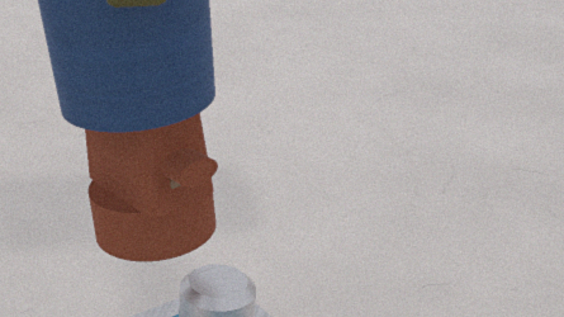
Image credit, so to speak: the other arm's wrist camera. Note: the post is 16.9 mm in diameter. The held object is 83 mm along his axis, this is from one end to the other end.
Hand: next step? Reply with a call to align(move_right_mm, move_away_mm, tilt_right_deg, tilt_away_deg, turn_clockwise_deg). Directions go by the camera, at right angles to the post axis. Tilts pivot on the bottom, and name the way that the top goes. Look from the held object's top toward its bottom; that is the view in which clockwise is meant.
align(13.9, -3.8, 8, -2, 0)

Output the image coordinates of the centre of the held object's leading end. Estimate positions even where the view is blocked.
[156, 230]

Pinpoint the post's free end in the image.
[218, 280]

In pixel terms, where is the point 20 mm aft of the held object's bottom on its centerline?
[144, 147]

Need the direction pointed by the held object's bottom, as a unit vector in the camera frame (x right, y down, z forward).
[0.10, 0.89, 0.45]

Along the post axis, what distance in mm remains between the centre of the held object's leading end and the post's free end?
10.0 mm

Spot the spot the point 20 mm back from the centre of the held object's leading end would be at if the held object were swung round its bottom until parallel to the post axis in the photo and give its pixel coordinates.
[157, 148]

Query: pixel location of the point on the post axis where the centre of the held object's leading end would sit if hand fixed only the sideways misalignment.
[220, 241]

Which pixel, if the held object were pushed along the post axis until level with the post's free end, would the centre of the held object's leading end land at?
[155, 268]

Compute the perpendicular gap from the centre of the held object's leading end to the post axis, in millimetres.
14.5

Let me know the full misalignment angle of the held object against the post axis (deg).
7.8
